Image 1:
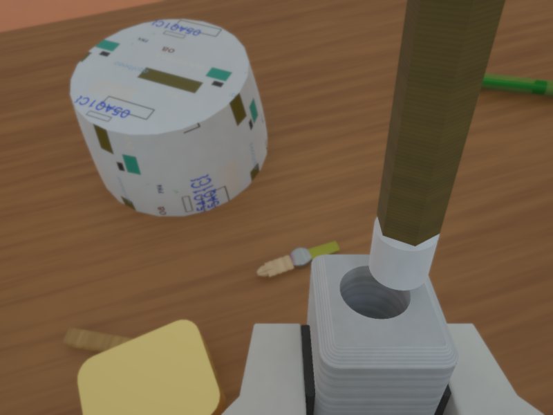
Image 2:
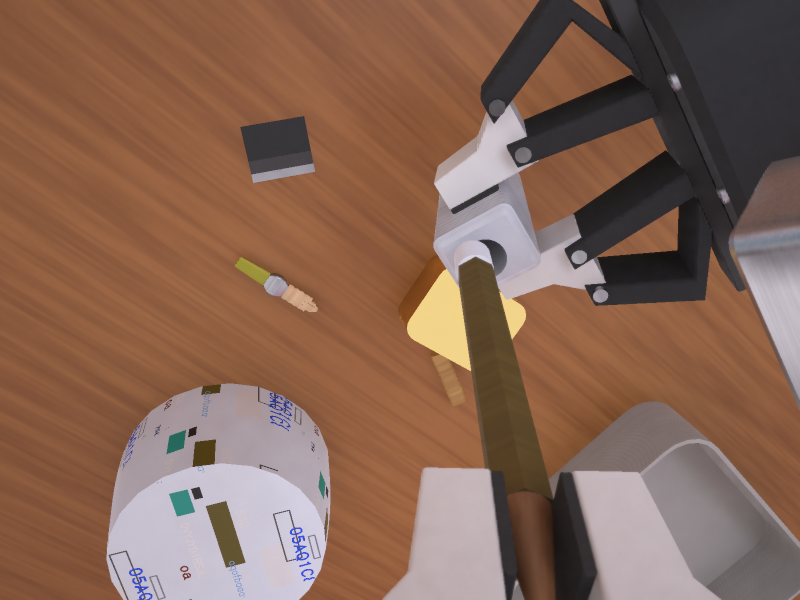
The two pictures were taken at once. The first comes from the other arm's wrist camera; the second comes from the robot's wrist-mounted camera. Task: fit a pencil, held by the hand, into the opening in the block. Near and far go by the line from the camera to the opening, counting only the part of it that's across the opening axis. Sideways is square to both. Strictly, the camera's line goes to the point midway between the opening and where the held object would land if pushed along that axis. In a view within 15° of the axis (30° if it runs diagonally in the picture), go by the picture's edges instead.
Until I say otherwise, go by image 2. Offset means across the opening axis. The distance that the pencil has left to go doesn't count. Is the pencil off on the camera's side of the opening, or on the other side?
the camera's side
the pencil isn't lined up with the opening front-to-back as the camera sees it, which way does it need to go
back, away from the camera
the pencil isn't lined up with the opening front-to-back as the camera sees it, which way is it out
forward, toward the camera
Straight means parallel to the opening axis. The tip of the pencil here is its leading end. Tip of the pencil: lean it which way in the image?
Right
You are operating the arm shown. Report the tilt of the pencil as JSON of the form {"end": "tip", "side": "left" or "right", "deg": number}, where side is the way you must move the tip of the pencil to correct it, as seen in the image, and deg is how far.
{"end": "tip", "side": "right", "deg": 4}
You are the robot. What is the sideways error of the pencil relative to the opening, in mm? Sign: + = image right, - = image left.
-3.7 mm
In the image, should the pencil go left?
No
